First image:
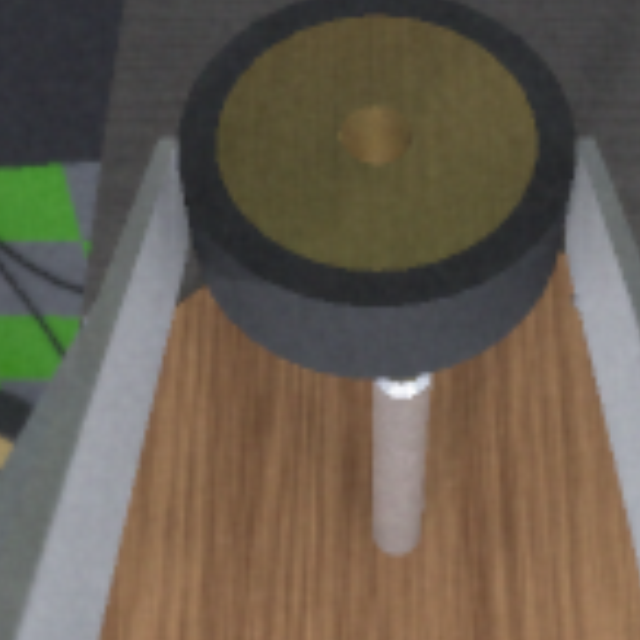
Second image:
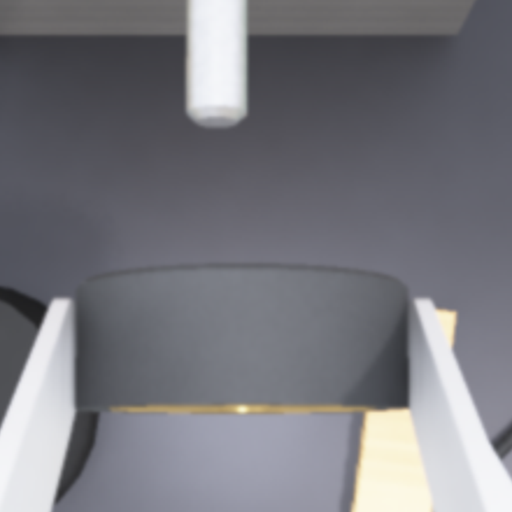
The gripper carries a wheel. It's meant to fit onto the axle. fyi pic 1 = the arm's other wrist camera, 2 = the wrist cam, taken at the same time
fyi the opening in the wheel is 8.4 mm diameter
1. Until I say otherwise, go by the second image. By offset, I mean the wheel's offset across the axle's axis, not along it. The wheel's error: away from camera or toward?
Away from the camera.

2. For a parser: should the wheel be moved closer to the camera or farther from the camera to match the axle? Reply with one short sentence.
It should be moved closer to the camera.
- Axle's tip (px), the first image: (402, 366)
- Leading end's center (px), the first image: (376, 219)
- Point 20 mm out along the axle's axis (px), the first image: (404, 288)
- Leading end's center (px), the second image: (241, 286)
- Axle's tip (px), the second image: (216, 121)
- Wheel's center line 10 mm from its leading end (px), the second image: (242, 357)
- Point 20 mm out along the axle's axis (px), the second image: (216, 269)
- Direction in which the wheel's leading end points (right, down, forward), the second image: [0.00, -1.00, 0.08]
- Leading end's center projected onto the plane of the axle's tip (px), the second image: (241, 139)
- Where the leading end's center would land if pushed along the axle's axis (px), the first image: (376, 305)

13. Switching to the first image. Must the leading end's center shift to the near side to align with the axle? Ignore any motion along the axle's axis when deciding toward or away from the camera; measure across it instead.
Yes

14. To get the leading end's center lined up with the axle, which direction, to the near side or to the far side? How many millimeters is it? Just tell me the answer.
9 mm to the near side
